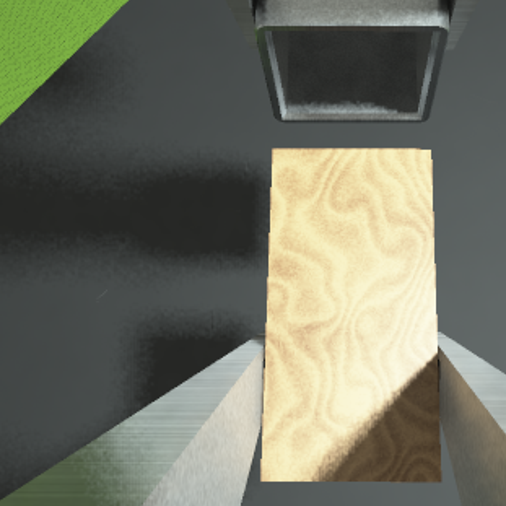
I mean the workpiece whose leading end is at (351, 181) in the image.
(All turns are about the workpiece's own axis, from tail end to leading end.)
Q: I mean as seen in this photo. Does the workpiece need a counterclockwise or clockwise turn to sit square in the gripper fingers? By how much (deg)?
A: 0 degrees
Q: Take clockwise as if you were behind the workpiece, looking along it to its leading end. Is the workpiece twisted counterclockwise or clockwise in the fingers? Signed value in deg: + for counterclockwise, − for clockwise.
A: 0
